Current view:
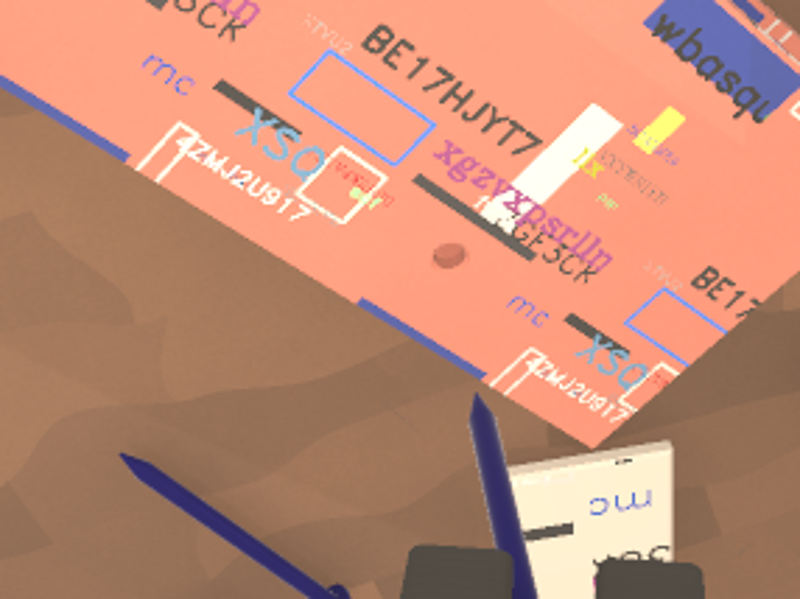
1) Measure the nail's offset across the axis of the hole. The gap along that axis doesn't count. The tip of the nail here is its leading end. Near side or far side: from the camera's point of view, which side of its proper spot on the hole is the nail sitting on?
Near side
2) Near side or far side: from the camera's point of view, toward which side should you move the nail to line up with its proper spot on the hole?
Far side
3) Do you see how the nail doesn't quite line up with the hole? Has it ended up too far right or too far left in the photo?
It's ended up too far left.
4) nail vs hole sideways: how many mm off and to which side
0.7 mm, left
